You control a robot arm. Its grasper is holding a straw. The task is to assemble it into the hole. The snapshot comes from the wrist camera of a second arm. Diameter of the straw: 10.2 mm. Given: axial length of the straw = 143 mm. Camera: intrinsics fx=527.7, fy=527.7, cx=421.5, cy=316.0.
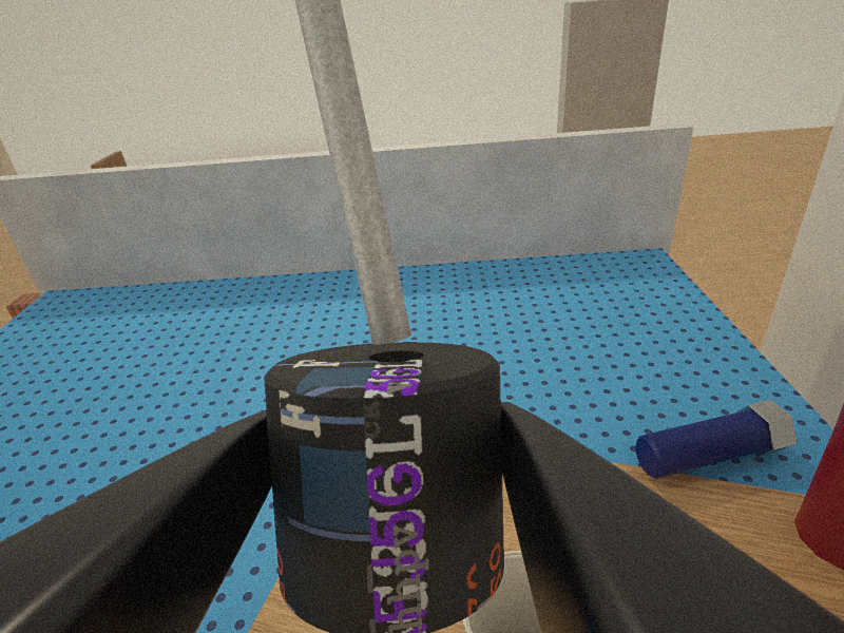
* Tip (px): (391, 338)
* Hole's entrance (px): (396, 356)
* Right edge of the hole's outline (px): (424, 354)
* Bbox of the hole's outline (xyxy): [368, 351, 424, 361]
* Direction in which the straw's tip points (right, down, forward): [0.20, 0.97, 0.15]
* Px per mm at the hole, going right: 4.1
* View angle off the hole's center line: 79 degrees
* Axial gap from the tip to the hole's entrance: 3.5 mm

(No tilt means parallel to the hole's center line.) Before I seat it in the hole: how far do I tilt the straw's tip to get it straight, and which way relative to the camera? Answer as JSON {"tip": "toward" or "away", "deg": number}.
{"tip": "toward", "deg": 2}

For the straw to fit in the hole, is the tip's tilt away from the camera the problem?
Yes

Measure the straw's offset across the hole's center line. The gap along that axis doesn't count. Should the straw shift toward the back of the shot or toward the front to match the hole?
Toward the front

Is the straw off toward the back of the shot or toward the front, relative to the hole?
Toward the back
